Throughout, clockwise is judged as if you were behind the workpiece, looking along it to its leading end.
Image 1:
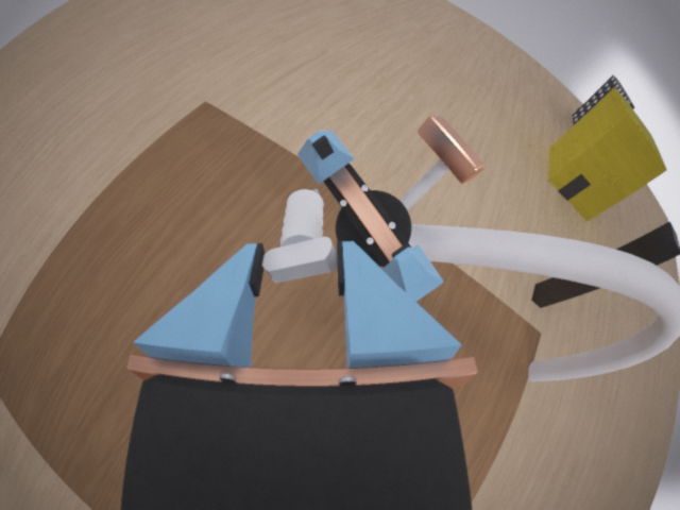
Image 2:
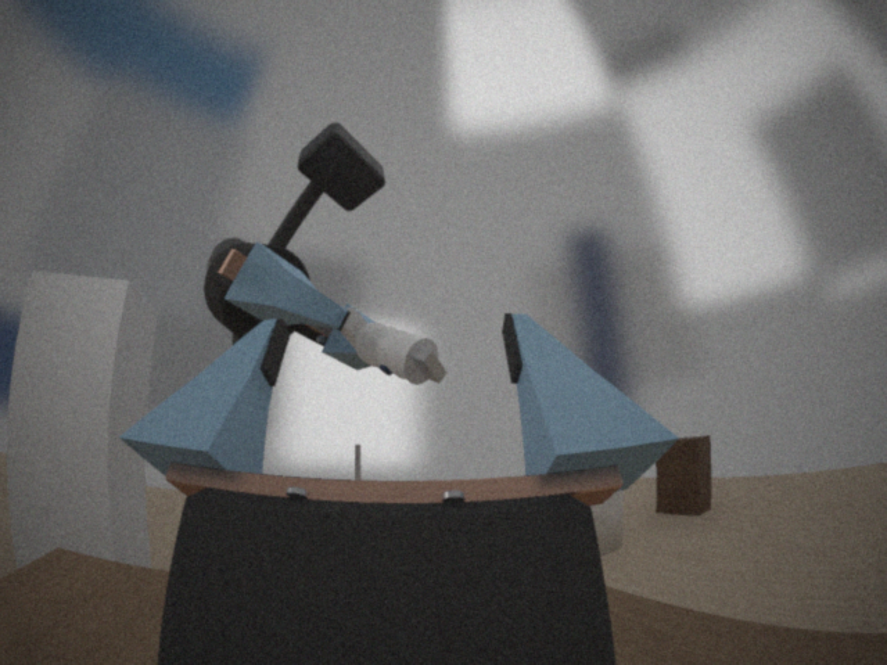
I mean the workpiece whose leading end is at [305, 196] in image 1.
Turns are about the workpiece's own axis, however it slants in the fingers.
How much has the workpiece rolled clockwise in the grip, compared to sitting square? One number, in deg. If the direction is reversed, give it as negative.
-15.9

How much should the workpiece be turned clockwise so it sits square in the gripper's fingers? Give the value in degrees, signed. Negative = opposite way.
+15.9
